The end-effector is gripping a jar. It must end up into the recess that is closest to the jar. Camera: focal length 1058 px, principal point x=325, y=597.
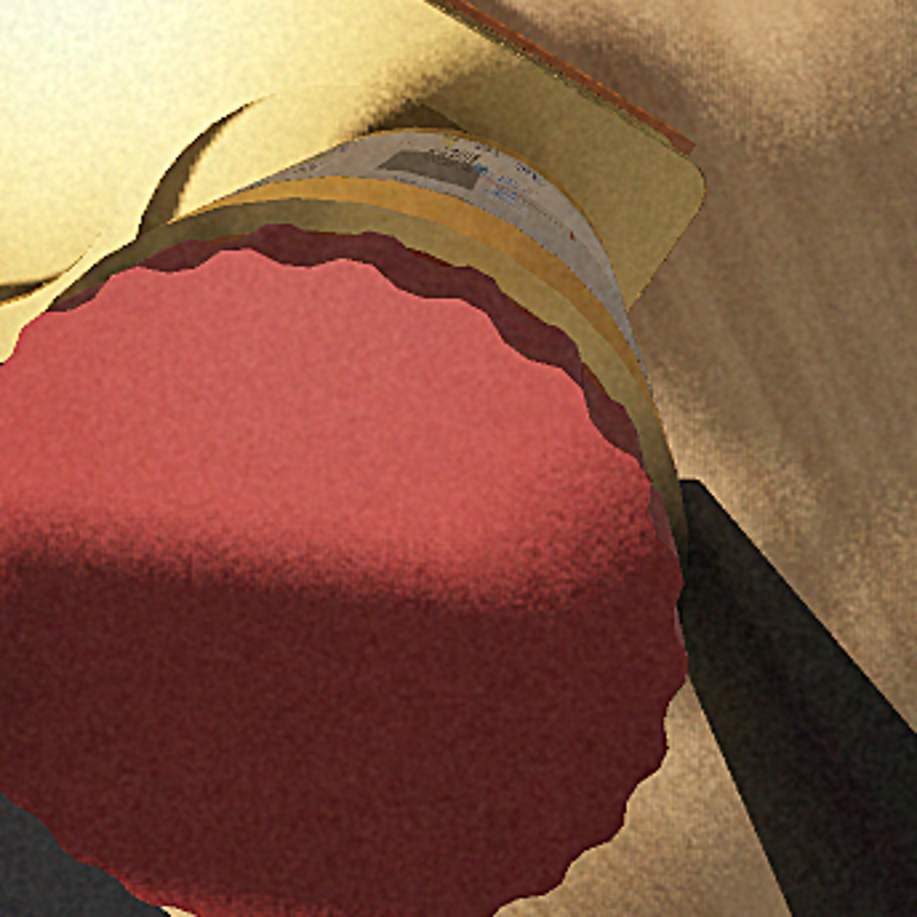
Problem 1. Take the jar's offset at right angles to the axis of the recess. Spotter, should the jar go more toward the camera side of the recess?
Yes
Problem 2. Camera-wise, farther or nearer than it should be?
Farther
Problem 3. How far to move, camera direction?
1.6 mm toward the camera.
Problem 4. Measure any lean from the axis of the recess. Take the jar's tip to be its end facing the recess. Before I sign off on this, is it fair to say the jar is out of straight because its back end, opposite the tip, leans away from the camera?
No
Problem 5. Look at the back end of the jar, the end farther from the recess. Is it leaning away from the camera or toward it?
Toward it
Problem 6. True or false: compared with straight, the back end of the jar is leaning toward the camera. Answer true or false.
true
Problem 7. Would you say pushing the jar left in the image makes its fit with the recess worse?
No
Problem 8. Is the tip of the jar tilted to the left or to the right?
The tip is tilted to the right.
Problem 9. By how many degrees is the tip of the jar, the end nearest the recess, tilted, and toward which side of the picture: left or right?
9° to the right
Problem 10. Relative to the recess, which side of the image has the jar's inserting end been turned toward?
Right
